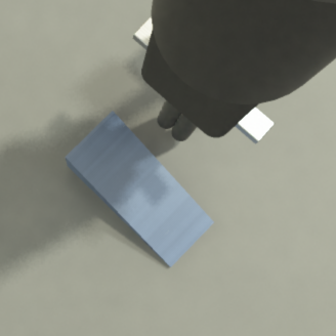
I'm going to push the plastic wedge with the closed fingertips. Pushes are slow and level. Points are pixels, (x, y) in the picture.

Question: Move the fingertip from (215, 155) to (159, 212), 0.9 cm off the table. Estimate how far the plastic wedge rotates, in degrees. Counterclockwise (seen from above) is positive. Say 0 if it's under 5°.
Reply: -31
